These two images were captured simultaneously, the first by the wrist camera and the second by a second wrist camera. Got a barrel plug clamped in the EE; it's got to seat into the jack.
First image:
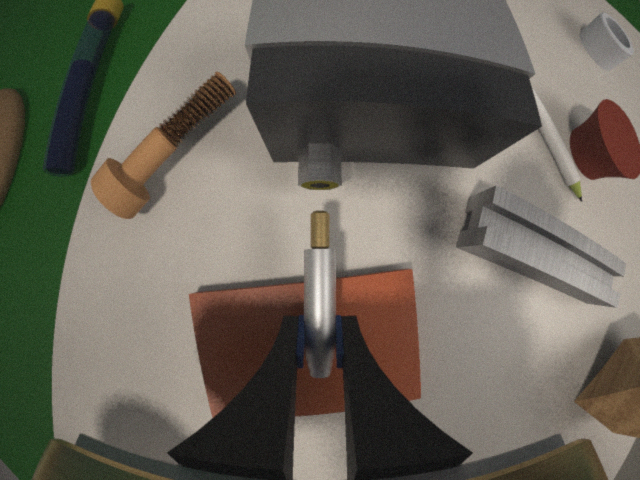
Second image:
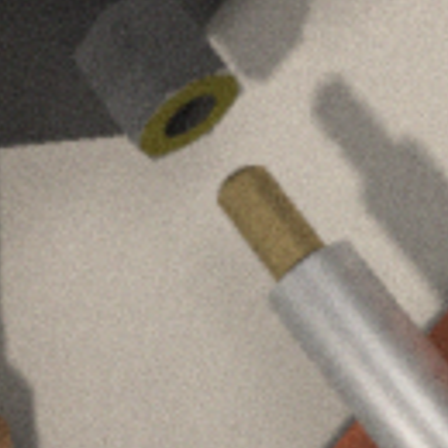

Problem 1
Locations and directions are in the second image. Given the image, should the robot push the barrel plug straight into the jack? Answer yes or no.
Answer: Yes. It's lined up and straight, so push it straight in.
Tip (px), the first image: (319, 211)
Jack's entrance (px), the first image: (319, 185)
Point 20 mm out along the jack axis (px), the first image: (319, 253)
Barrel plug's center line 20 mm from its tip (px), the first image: (319, 281)
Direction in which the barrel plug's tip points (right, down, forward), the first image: [0.00, -1.00, 0.07]
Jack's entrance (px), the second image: (190, 115)
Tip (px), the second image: (236, 178)
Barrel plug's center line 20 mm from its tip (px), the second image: (371, 353)
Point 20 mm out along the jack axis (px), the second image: (317, 283)
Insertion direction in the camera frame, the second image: [-0.63, -0.75, 0.20]
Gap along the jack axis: 7.8 mm
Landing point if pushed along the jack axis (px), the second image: (189, 116)
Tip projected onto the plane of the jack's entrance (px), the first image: (319, 185)
